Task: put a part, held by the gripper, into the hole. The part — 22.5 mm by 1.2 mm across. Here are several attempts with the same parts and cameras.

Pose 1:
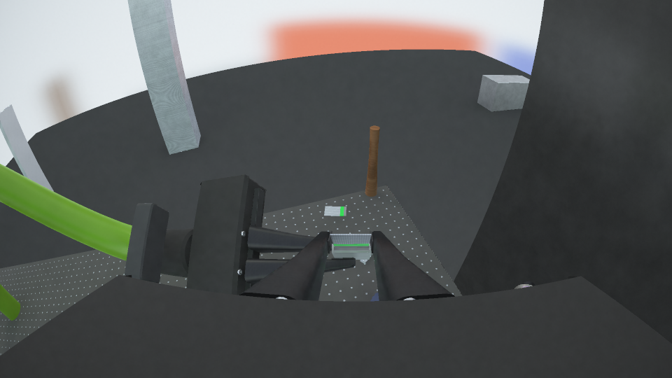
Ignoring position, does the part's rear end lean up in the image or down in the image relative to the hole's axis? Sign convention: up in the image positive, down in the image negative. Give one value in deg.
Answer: 0

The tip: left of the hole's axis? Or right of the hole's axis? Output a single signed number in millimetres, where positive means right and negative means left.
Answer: 0

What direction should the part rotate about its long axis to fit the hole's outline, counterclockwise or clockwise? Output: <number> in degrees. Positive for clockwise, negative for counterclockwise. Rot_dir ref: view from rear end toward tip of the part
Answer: 0

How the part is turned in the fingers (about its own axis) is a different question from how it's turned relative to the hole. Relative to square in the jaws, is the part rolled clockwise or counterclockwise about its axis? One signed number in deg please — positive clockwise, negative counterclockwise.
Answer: 0
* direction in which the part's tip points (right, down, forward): [0.05, 0.39, 0.92]

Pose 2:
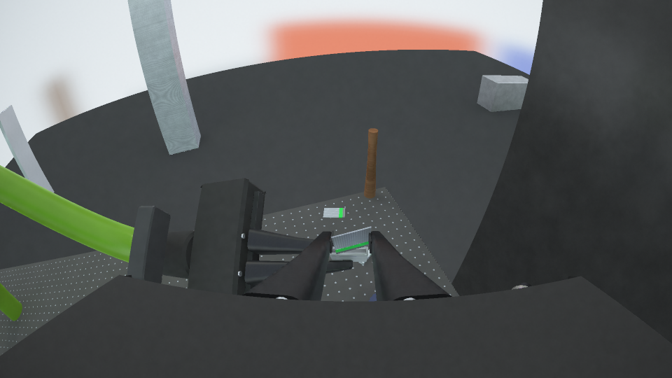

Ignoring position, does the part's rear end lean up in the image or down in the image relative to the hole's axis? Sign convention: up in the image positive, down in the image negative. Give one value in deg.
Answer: 5

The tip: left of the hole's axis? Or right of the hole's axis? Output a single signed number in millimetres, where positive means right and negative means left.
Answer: 3

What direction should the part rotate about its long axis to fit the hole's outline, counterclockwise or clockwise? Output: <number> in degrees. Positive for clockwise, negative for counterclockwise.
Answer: 15

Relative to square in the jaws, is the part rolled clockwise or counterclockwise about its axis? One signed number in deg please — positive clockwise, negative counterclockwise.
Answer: -15
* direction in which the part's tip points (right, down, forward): [0.07, 0.47, 0.88]

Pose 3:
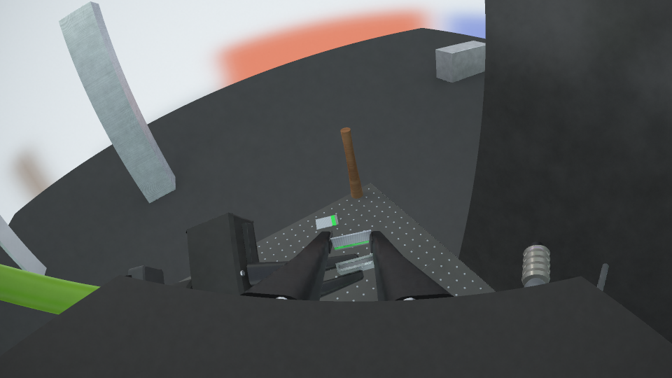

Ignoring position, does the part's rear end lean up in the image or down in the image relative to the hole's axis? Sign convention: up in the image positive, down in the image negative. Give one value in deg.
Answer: 0

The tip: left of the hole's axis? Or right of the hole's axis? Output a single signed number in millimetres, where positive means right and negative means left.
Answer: -3

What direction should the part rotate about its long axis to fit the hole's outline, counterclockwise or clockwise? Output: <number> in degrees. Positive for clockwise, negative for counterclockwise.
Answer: -2

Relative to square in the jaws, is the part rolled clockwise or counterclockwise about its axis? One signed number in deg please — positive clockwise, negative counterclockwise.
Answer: -12
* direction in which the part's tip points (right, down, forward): [0.05, 0.39, 0.92]

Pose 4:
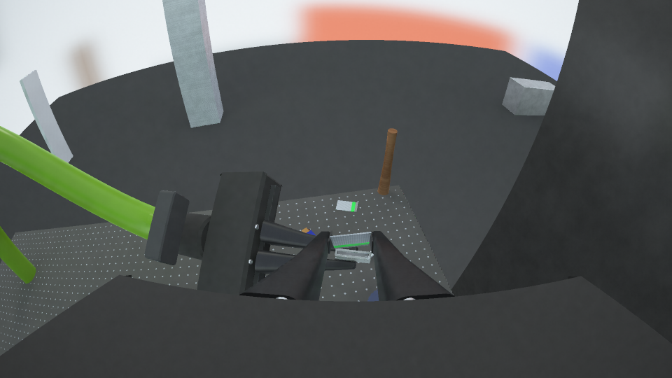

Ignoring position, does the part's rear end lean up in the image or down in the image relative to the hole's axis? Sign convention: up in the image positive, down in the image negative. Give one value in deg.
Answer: 3

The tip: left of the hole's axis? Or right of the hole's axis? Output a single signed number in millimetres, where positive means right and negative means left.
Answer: 0

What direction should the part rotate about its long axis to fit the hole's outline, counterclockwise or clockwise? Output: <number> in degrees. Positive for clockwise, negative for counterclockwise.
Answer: 13

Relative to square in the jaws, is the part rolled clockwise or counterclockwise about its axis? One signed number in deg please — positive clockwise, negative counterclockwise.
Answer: -6
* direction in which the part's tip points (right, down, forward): [0.05, 0.39, 0.92]

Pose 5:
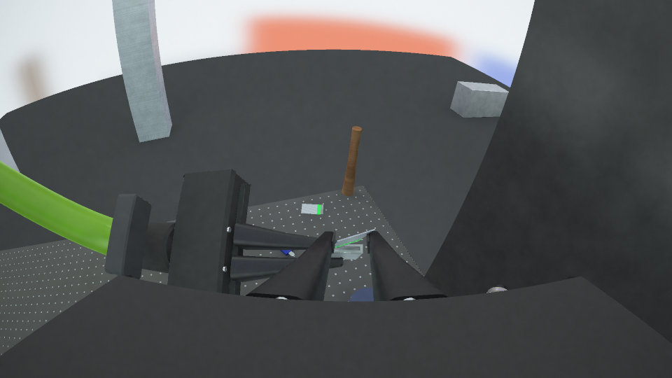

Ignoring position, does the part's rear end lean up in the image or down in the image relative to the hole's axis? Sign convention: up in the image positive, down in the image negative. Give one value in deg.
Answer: -1

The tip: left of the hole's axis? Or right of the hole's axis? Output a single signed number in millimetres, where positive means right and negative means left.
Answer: -2

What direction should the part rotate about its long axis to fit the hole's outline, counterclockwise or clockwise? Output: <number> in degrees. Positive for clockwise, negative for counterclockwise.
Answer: 20

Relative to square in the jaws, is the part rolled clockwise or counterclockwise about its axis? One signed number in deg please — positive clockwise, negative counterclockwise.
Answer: -20
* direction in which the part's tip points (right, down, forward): [-0.22, 0.36, 0.91]

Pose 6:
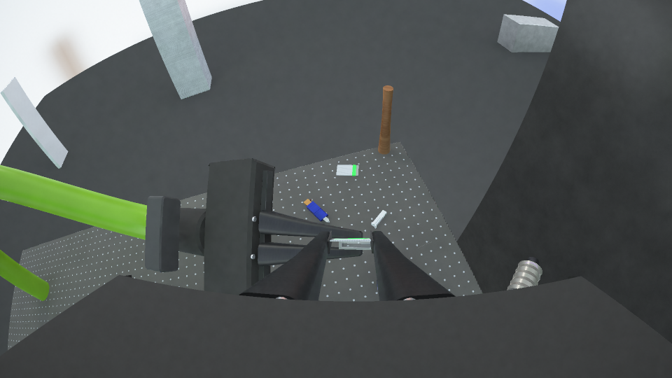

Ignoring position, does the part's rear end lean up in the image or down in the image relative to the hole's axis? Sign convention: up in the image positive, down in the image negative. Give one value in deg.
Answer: 1

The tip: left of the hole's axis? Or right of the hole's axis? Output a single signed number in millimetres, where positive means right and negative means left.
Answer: -3

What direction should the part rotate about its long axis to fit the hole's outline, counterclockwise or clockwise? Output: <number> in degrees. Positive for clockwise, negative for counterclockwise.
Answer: 2

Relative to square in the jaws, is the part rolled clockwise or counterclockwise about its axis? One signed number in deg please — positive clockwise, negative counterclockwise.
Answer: 0
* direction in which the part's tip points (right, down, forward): [0.08, 0.17, 0.98]

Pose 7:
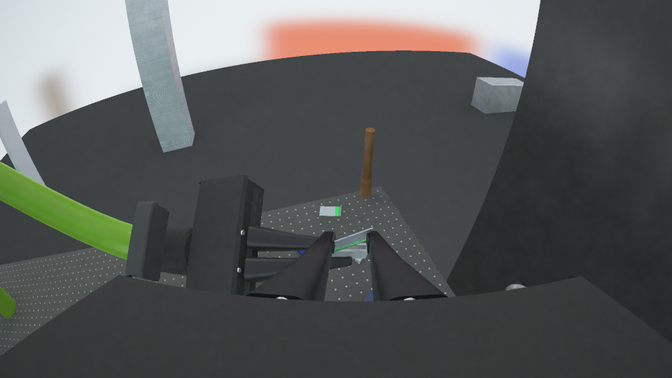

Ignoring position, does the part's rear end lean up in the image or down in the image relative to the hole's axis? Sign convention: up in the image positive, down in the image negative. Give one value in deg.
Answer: 0

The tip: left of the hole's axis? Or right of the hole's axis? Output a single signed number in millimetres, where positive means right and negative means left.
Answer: 0

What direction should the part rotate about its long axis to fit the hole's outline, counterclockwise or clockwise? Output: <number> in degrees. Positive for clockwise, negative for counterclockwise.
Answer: 21

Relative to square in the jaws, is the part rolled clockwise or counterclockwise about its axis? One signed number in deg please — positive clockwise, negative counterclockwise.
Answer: -21
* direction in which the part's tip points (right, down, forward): [-0.04, 0.39, 0.92]
